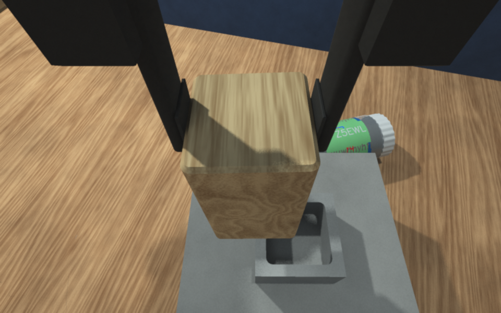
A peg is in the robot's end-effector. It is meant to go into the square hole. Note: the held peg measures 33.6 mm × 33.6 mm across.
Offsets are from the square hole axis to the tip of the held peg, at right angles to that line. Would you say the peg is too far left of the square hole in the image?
Yes
